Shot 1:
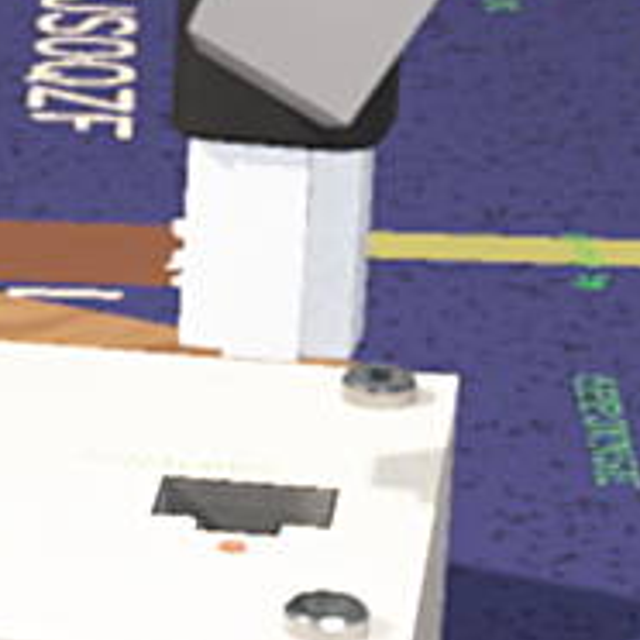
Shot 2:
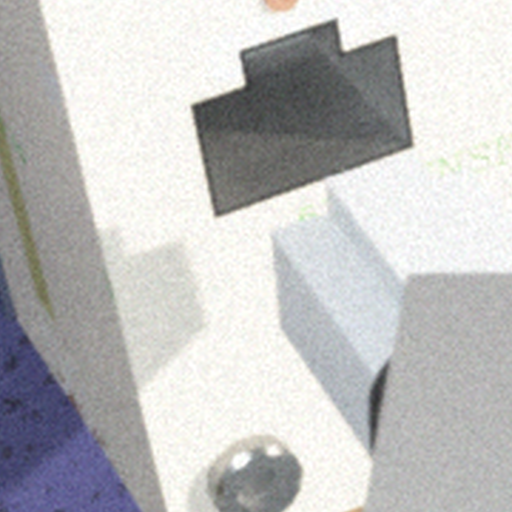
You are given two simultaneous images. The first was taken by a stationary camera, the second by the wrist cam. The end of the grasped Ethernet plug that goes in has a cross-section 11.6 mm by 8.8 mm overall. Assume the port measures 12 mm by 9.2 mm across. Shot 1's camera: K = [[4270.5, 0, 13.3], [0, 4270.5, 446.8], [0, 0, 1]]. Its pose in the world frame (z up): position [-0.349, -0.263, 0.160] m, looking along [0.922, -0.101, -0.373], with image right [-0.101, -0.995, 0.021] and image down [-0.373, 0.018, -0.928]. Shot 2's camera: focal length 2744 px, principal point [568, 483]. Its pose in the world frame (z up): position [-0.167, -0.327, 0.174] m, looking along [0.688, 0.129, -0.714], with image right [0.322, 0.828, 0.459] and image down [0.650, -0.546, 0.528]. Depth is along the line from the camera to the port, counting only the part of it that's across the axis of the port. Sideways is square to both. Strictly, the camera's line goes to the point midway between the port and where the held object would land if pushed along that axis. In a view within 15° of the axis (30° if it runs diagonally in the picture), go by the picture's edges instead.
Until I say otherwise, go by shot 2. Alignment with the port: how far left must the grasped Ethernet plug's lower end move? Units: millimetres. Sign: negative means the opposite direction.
-1.6
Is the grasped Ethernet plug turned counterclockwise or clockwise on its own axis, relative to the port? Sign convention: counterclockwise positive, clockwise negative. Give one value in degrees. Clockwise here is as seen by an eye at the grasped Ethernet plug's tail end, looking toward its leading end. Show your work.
Across its leading end, its midline runs from [272, 277] to [470, 214]
Matched to the port, that would run from [273, 282] to [469, 210]
So it's rolled about 3° clockwise
Answer: -3
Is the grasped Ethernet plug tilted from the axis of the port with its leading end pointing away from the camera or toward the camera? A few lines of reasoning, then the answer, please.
If it were straight, the grasped Ethernet plug would be seen about 38° from end-on
It's seen about 43° from end-on
Its tail end leans 43 - 38 = 5° away from the camera, so its leading end points toward the camera
Answer: Toward
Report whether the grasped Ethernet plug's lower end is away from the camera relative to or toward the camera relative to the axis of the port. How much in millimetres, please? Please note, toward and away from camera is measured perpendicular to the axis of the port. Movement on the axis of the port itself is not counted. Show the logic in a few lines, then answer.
Shot 2: leading end at [372, 245], port at [305, 126]
Shot 1: leading end at [271, 342], port at [245, 501]
Let g be the gap along the axis, d the offset away from shot 2's camera, and s the offset to the right in shot 2
s ≈ -1.6 mm
In shot 2 it looks 7.1 mm out along the axis: 0.58 g + 0.82 d + 0.01 s = 7.1
In shot 1 it looks 11.0 mm out along the axis: 0.92 g + 0.36 d - 0.14 s = 11.0
Solving: g = 11.5 mm, d = 0.5 mm
Answer: 0.5 mm away
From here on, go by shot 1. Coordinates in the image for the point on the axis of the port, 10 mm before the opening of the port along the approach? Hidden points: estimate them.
[251, 367]
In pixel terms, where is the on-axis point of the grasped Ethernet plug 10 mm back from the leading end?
[279, 200]
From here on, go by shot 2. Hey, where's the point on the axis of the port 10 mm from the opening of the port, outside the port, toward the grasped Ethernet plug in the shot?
[377, 207]
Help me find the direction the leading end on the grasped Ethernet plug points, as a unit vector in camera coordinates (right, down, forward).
[-0.46, -0.60, 0.65]
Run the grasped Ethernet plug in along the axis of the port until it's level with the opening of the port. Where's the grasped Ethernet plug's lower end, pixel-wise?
[289, 151]
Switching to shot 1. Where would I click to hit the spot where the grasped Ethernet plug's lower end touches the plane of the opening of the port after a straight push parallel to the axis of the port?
[264, 496]
